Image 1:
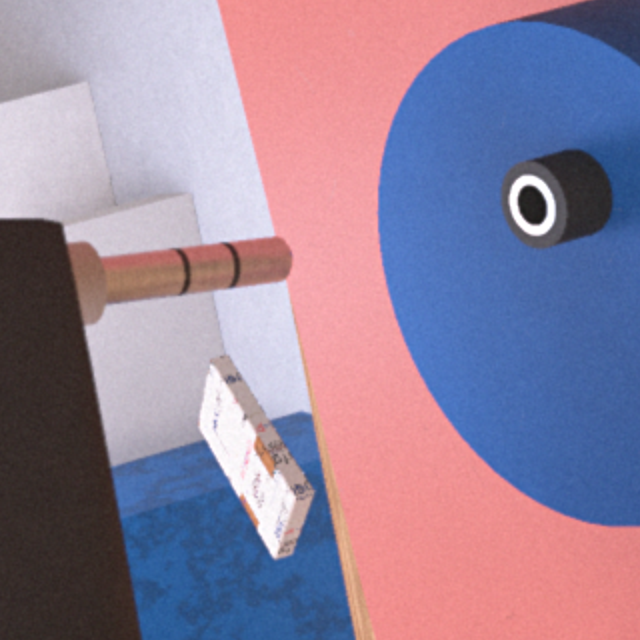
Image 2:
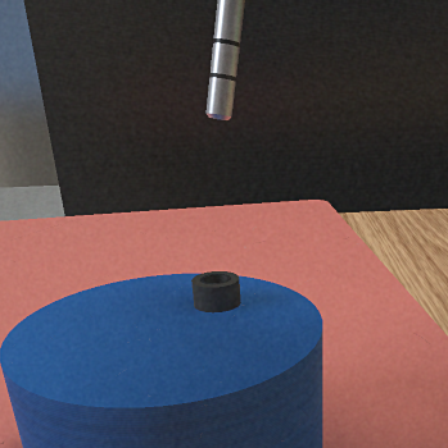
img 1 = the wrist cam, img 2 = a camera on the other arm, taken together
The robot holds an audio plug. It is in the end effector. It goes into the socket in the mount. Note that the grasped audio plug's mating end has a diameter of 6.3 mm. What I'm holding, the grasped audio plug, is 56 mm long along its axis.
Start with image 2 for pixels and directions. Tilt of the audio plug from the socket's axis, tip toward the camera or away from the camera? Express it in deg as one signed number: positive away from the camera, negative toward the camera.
-8
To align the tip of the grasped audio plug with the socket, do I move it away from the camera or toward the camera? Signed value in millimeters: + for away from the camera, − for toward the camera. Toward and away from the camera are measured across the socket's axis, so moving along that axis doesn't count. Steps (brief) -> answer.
Image 2: tip at [218, 119], socket at [215, 279]
Image 1: tip at [282, 258], socket at [532, 205]
Let g be the gap along the axis, d the offset away from image 2's camera, and s the offset to the right in image 2
s ≈ 4.0 mm
In image 2 it looks 39.0 mm out along the axis: 0.94 g + 0.34 d = 39.0
In image 1 it looks -2.2 mm across the axis (down is positive): -0.99 d + 0.12 s = -2.2
Solving: g = 40.5 mm, d = 2.7 mm
Final answer: -2.7
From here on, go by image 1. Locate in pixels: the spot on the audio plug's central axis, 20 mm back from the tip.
[154, 274]
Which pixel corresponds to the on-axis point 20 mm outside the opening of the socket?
[406, 240]
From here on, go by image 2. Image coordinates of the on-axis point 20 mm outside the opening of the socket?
[209, 205]
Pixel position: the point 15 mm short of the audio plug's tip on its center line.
[225, 52]
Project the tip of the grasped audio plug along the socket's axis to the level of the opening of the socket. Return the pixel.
[229, 274]
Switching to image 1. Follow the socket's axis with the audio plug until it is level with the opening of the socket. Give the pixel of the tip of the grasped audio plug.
[548, 184]
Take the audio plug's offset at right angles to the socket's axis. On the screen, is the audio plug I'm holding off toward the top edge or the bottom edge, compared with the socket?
top
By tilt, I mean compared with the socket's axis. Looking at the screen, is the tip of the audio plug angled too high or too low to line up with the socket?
Too low
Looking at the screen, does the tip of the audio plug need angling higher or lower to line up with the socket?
Higher
